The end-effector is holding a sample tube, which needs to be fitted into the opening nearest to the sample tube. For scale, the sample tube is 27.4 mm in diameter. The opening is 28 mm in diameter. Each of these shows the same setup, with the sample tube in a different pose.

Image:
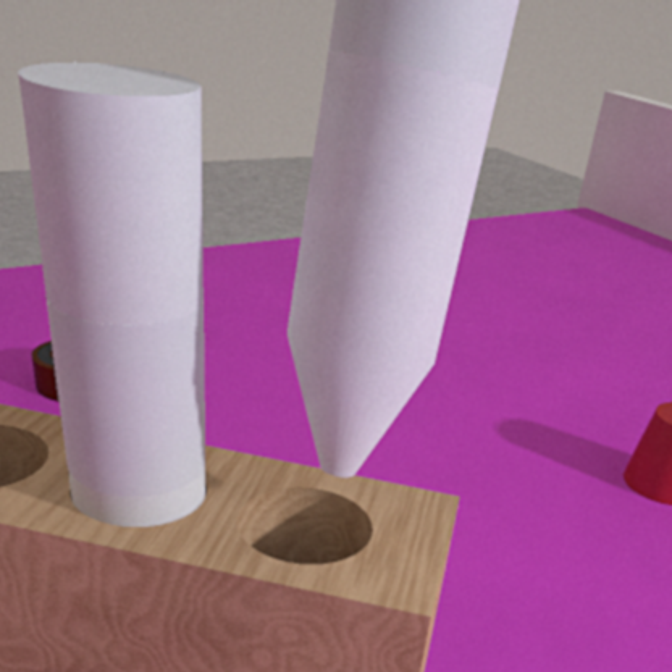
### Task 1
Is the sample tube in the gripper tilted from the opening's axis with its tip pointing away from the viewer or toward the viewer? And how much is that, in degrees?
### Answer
9° toward

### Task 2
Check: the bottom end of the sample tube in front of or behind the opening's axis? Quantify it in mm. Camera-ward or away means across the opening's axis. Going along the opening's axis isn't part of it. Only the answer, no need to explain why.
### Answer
0.1 mm in front

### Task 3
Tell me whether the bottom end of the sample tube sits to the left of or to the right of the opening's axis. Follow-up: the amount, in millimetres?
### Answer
5.6 mm right
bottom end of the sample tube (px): [337, 469]
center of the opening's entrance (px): [305, 523]
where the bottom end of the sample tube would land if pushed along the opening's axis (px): [332, 526]

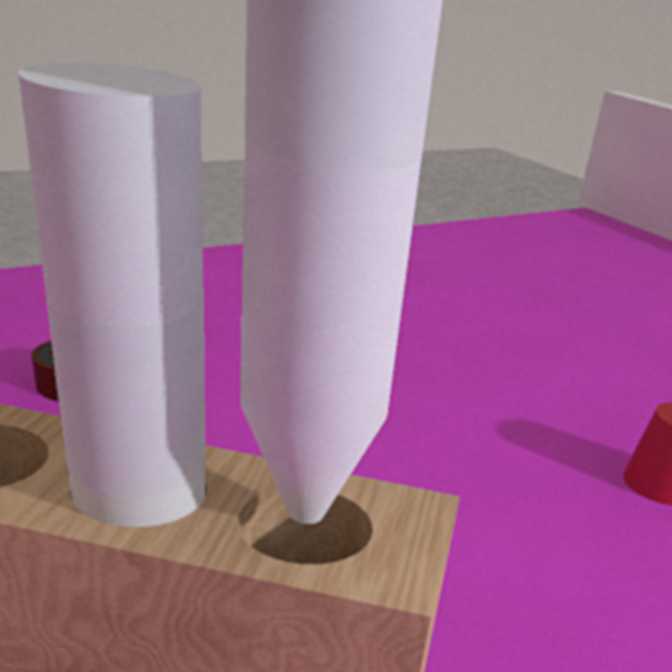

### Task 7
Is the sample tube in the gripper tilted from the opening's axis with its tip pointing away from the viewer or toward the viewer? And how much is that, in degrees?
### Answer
0°

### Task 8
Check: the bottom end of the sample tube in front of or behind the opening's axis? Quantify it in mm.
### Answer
0.0 mm

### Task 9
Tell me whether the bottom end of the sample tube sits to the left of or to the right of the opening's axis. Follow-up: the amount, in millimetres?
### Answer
0.0 mm
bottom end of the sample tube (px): [306, 514]
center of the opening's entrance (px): [305, 523]
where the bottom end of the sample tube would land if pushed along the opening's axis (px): [305, 523]

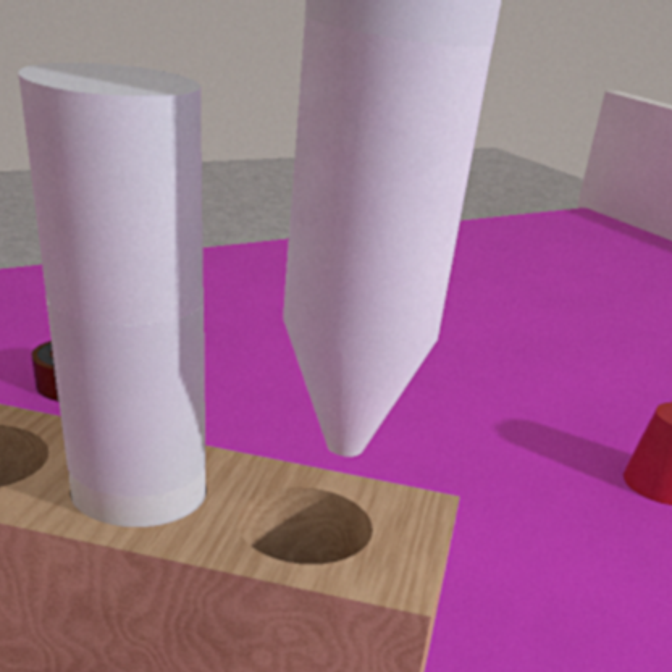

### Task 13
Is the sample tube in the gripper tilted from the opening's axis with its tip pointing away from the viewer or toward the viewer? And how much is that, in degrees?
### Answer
1° toward

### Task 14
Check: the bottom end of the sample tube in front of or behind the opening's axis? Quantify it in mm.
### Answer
0.0 mm

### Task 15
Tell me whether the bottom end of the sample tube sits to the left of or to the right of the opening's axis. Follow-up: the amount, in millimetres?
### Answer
6.5 mm right
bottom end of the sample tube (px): [345, 447]
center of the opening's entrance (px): [305, 523]
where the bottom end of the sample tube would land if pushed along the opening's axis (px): [336, 526]

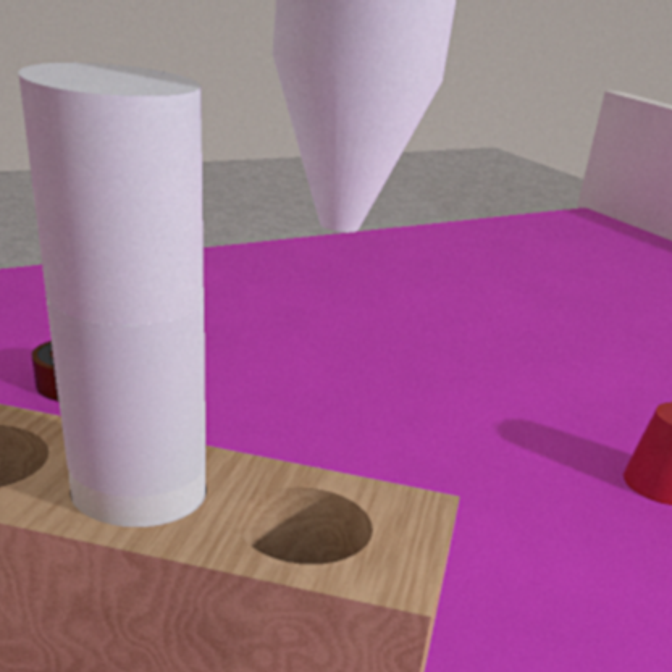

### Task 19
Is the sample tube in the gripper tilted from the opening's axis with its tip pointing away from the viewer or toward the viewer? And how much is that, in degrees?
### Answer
1° toward

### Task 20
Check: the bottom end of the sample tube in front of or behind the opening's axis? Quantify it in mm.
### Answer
12.1 mm behind

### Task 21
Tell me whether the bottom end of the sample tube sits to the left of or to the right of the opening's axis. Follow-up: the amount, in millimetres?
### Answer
1.9 mm right
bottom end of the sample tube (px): [339, 226]
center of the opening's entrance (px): [305, 523]
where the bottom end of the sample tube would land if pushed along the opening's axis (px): [317, 493]

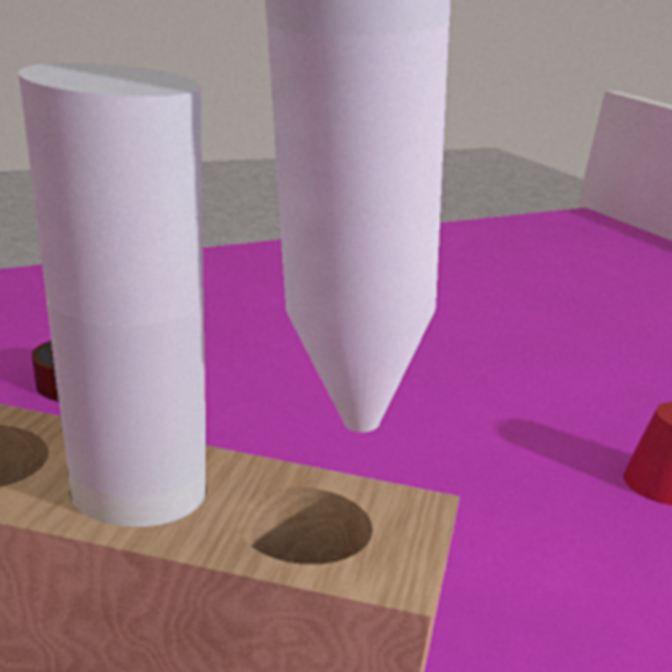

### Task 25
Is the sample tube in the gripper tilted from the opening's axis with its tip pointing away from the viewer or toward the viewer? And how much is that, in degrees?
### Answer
2° away

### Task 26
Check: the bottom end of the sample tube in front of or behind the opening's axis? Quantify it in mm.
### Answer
10.1 mm behind

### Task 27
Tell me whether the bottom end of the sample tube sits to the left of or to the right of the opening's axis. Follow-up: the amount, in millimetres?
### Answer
9.5 mm right
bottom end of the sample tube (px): [361, 423]
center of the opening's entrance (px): [305, 523]
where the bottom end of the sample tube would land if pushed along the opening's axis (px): [353, 501]

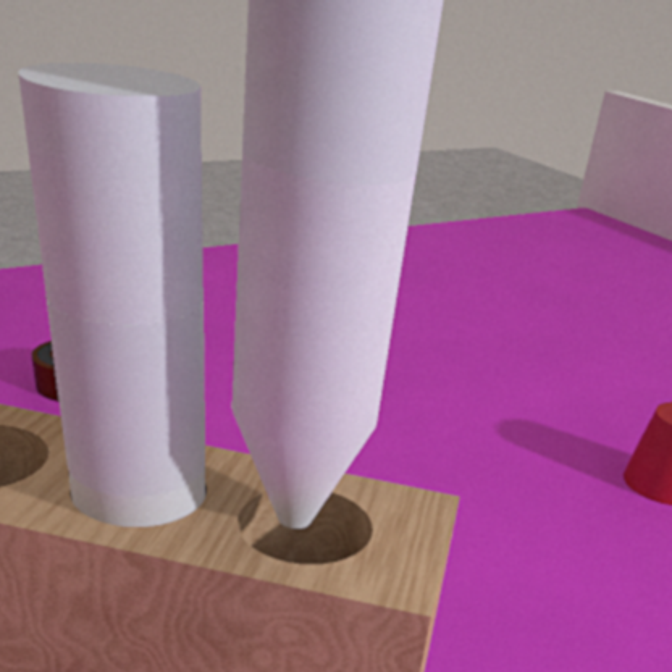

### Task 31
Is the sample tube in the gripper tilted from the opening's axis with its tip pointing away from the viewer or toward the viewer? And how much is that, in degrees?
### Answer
0°

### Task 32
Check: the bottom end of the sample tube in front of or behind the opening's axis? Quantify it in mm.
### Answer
1.1 mm behind

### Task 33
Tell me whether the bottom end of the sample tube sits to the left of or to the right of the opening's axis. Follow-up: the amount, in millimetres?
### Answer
2.3 mm left
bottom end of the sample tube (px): [294, 518]
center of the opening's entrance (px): [305, 523]
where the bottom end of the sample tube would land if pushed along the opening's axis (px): [294, 519]

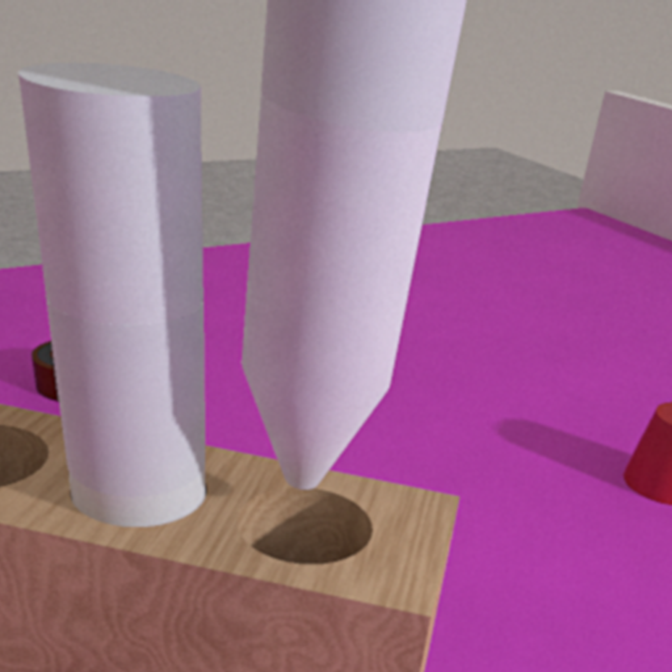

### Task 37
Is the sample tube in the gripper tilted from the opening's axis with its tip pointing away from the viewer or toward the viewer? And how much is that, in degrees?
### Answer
3° away

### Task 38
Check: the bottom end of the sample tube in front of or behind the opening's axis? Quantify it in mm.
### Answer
2.7 mm behind

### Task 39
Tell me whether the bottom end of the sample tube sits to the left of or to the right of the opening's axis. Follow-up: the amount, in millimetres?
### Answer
1.3 mm left
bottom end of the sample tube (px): [302, 479]
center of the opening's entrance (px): [305, 523]
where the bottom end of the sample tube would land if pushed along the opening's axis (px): [299, 515]

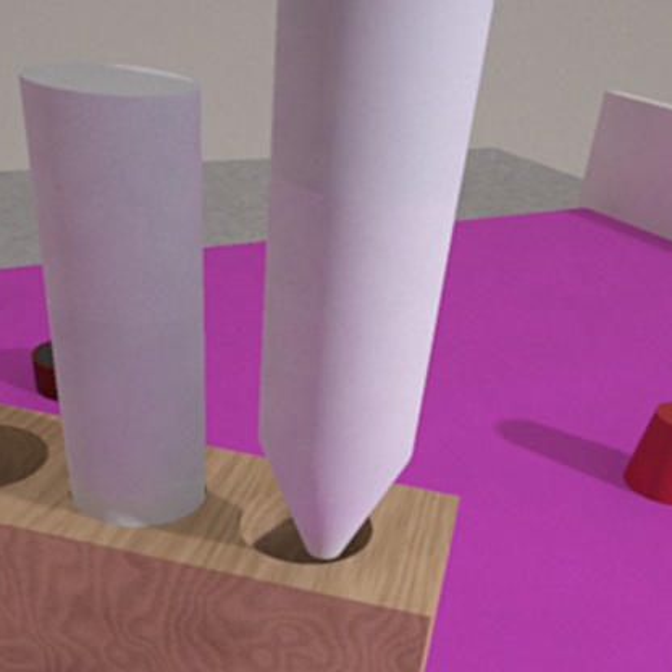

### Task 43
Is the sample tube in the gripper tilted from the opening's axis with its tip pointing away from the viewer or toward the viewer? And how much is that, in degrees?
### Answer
2° away

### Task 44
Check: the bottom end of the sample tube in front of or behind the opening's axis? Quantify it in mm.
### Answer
10.5 mm in front

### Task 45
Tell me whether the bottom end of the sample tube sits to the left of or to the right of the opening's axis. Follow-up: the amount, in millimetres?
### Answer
4.0 mm right
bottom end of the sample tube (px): [323, 547]
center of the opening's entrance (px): [305, 523]
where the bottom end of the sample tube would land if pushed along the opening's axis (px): [323, 555]
